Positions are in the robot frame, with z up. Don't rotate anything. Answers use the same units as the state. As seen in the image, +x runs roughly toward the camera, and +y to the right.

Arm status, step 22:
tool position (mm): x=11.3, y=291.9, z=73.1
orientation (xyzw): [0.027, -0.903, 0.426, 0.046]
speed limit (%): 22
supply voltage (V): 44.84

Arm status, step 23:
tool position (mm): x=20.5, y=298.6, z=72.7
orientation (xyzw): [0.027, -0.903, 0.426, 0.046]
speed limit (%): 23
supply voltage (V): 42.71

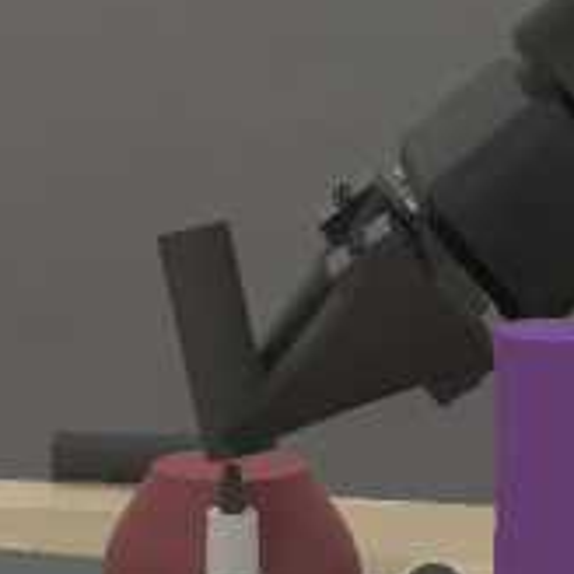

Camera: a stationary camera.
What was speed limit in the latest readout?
23%

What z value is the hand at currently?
72.7

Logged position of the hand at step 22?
x=11.3, y=291.9, z=73.1

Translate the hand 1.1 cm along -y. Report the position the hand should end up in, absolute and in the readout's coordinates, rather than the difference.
x=20.5, y=287.6, z=72.7
